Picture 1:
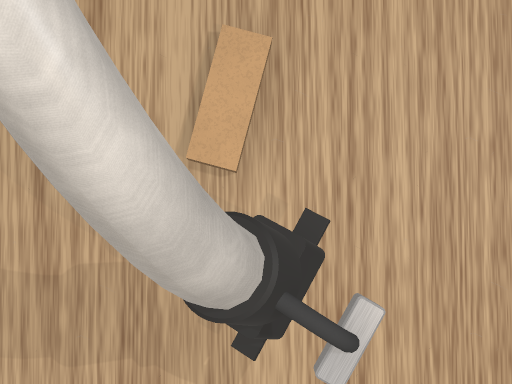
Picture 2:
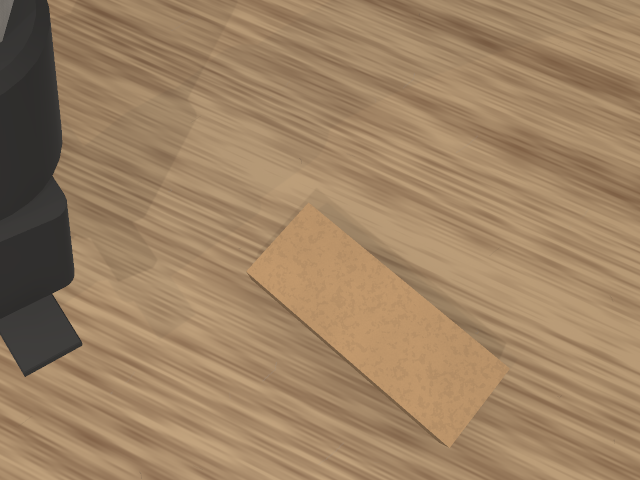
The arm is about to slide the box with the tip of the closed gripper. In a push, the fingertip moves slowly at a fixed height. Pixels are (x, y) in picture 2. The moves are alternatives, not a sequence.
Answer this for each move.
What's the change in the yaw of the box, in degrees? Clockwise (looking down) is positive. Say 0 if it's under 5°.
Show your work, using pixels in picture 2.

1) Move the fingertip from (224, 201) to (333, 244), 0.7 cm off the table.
Center of mass: (373, 321)
Looking along the push, its line passes 3.2 cm left of the center of mass.
Pushing on the left turns it clockwise.
Answer: 20

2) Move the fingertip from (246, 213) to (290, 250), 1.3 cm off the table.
Center of mass: (373, 321)
The line of the push goes through the center of mass.
That leaves almost no lever to turn it.
Answer: 0

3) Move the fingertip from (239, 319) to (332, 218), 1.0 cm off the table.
Center of mass: (373, 321)
Looking along the push, its line passes 5.3 cm left of the center of mass.
Pushing on the left turns it clockwise.
Answer: 46

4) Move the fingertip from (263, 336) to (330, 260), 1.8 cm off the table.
Center of mass: (373, 321)
Looking along the push, its line passes 3.7 cm left of the center of mass.
Pushing on the left turns it clockwise.
Answer: 32

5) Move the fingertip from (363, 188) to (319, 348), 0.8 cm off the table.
Center of mass: (373, 321)
Looking along the push, its line passes 2.3 cm right of the center of mass.
Pushing on the right turns it counterclockwise.
Answer: -41

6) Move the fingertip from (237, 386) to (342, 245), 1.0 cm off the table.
Center of mass: (373, 321)
Looking along the push, its line passes 3.7 cm left of the center of mass.
Pushing on the left turns it clockwise.
Answer: 45

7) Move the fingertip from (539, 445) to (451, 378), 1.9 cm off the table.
Center of mass: (373, 321)
The line of the push goes through the center of mass.
That leaves almost no lever to turn it.
Answer: 0

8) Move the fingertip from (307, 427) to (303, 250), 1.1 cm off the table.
Center of mass: (373, 321)
Looking along the push, its line passes 3.5 cm left of the center of mass.
Pushing on the left turns it clockwise.
Answer: 30
